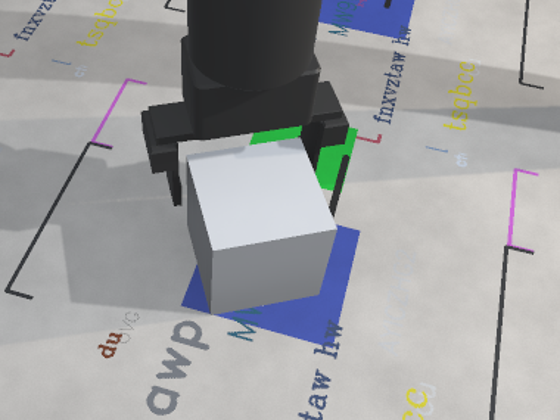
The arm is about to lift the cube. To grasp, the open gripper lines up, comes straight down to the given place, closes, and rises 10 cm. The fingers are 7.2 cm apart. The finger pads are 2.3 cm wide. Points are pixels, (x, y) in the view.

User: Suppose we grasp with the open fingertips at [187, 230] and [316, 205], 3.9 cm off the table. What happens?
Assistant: It's held firmly, and lifts cleanly.
